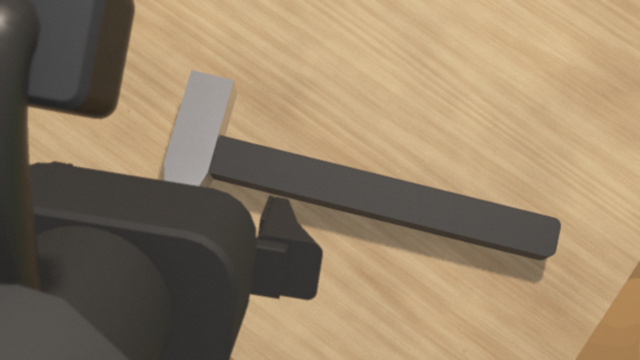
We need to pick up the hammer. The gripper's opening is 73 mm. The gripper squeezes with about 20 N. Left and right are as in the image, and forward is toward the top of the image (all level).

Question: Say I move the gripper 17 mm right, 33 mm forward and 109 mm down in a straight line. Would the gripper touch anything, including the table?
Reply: No.
